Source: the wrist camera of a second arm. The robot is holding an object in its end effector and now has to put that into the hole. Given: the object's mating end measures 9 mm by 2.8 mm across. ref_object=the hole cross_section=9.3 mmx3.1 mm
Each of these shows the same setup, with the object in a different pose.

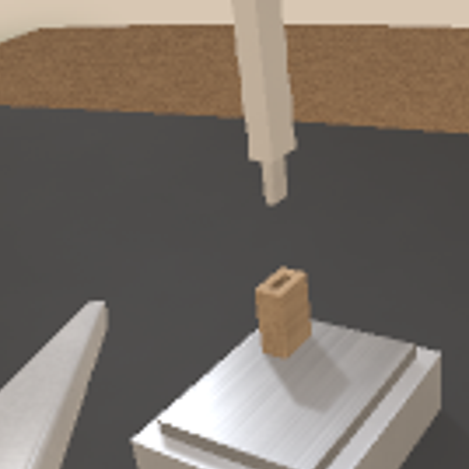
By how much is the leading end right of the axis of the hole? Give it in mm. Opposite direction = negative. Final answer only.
+1.8
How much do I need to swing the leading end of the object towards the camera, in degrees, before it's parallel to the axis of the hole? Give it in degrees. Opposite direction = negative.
-1
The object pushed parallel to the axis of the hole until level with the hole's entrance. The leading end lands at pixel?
[286, 278]

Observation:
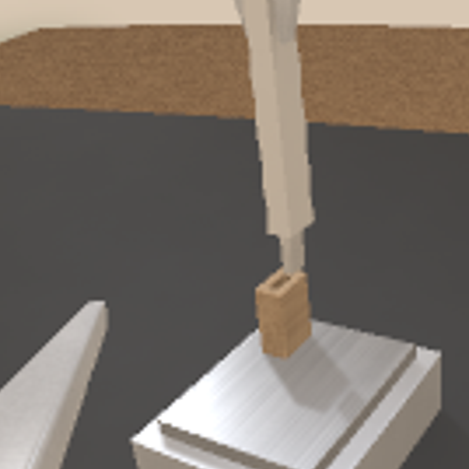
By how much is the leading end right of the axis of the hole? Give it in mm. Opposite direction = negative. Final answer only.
+4.9
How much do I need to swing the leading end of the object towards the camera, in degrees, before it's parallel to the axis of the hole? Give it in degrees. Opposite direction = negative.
0
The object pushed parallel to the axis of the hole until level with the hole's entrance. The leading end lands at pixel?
[296, 278]

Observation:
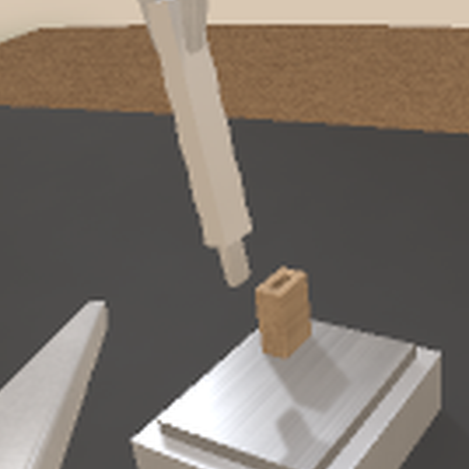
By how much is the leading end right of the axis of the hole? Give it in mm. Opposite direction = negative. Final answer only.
-12.1
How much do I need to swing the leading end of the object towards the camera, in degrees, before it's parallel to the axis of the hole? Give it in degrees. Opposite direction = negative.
-5
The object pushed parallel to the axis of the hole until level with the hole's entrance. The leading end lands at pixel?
[241, 290]

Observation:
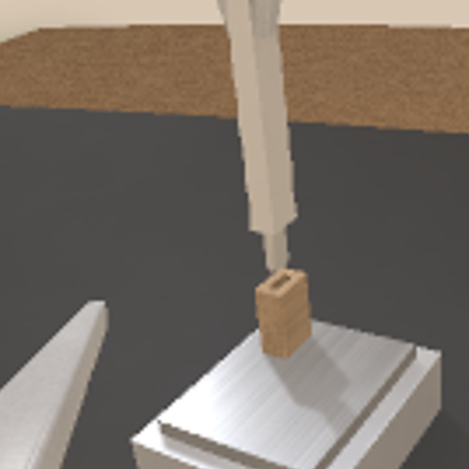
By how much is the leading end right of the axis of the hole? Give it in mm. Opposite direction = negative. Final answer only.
0.0
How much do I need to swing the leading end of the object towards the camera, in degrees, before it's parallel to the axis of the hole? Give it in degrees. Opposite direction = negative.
0
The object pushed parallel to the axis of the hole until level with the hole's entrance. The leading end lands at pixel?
[280, 281]

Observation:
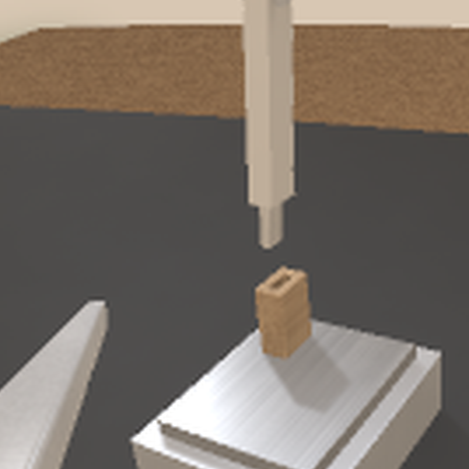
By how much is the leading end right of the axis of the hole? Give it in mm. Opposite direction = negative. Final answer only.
-1.2
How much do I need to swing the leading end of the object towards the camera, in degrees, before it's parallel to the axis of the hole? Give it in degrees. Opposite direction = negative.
-1
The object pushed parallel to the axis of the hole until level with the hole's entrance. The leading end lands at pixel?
[276, 284]

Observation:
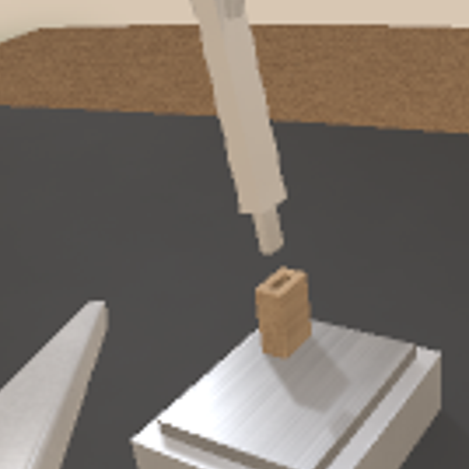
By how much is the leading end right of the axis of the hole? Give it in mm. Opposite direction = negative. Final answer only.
-1.0
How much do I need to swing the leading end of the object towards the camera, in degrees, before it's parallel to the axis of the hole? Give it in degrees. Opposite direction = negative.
-5
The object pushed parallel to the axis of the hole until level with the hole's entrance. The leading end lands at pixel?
[277, 279]

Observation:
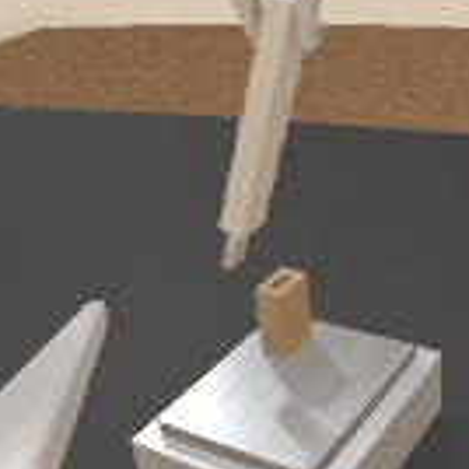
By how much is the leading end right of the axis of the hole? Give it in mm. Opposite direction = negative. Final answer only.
-13.7
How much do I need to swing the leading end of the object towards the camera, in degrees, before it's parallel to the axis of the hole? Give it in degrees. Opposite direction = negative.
+9
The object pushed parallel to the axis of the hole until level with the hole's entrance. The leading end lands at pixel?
[235, 280]

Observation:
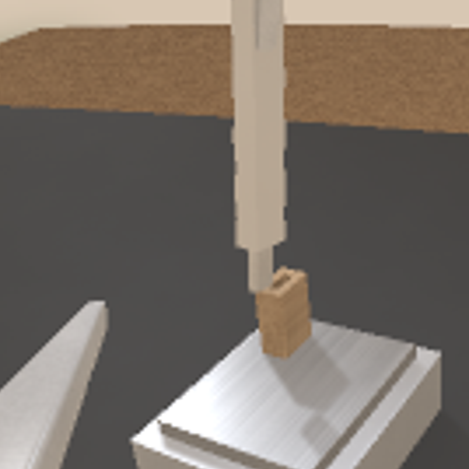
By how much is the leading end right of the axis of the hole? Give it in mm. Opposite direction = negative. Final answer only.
-5.8
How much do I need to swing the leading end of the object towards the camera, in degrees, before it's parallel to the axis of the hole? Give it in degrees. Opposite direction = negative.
-5
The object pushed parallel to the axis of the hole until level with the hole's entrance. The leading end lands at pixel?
[262, 296]
